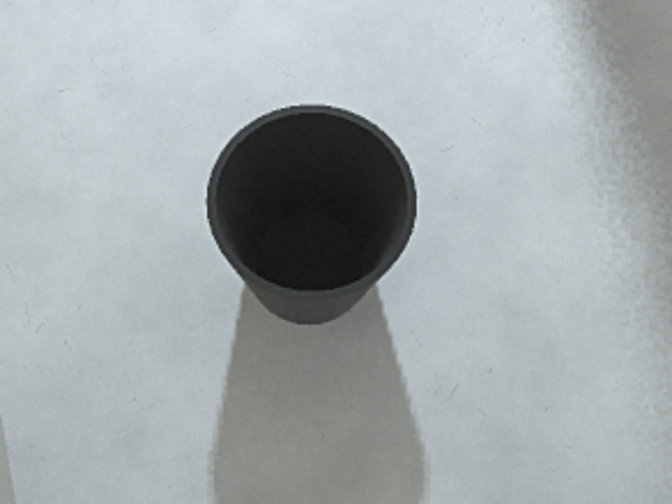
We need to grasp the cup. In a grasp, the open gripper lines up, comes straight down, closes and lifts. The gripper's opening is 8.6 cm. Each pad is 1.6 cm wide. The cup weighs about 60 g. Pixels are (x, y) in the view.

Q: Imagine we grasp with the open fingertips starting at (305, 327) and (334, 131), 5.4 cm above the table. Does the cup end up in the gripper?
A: Yes.
